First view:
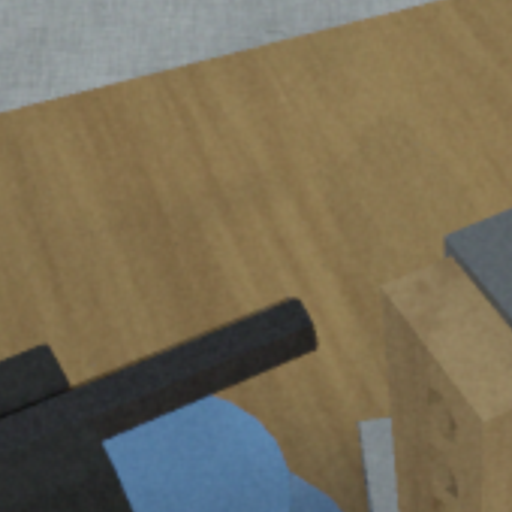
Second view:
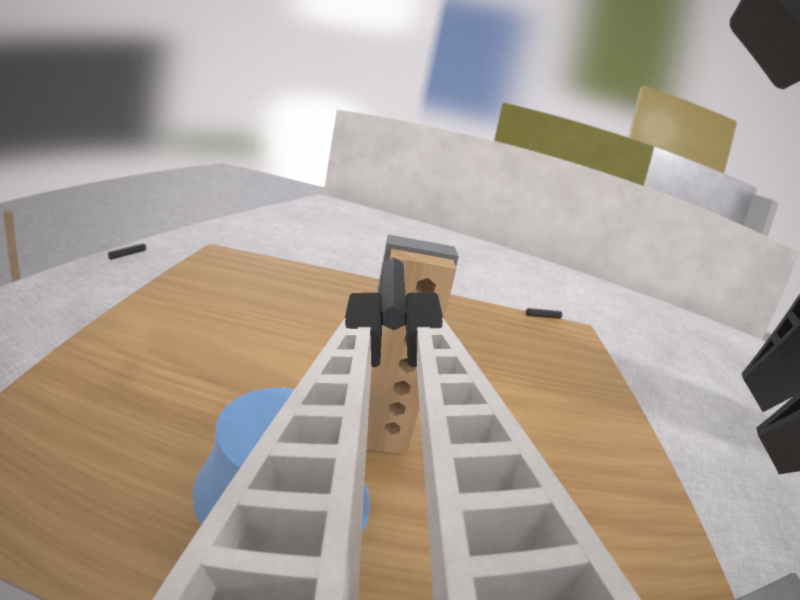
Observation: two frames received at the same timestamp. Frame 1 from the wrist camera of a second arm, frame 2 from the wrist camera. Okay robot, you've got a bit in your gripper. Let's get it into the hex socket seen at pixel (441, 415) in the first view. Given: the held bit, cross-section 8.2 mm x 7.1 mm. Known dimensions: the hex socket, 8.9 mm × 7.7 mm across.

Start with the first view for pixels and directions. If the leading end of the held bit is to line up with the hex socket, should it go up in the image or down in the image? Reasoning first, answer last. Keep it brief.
Tip at [306, 321], hex socket at [441, 415]
Gap along the axis ≈ 11.4 mm
Pushed straight in, it lands at [383, 289]
Its miss has a component of 139.1 px up in the image
Scale that way ≈ 7.59 px/mm
Offset = 139.1 / 7.59 = 18.3 mm
Final answer: down

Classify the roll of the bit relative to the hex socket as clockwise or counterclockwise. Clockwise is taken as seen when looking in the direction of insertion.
counterclockwise

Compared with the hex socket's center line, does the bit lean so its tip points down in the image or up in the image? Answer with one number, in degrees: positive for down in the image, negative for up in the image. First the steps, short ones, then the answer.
Tip at [306, 321]
30 mm back along its center line: [83, 415]
If it were straight, that would be at [83, 415]
The difference has a component of 0.0 px down in the image
At about 8.37 px/mm, that's 0.0 / 8.37 = 0.0 mm
Its rear end leans asin(0.0 / 30) = 0° that way
Final answer: 0
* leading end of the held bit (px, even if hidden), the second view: [393, 267]
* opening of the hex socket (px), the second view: [425, 287]
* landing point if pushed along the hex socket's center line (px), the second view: [393, 257]
